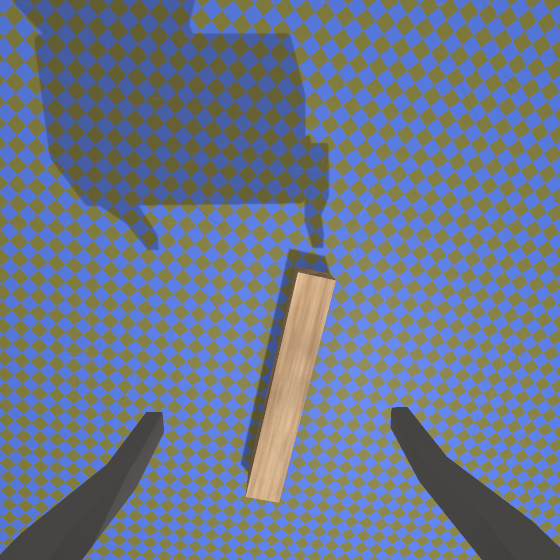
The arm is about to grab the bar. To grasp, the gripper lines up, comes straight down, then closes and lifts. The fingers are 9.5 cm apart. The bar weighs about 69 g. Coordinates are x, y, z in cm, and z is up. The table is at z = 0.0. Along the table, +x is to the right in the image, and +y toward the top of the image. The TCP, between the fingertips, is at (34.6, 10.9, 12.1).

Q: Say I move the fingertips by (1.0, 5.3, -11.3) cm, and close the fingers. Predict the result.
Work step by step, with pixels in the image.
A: Open fingertips: (223, 257) and (357, 256)
Their height above the table: 0.8 cm
Way in: clear.
Between the pads: nothing. They close 0.3 cm to the side of it.
Answer: The fingers miss it, and close on air.
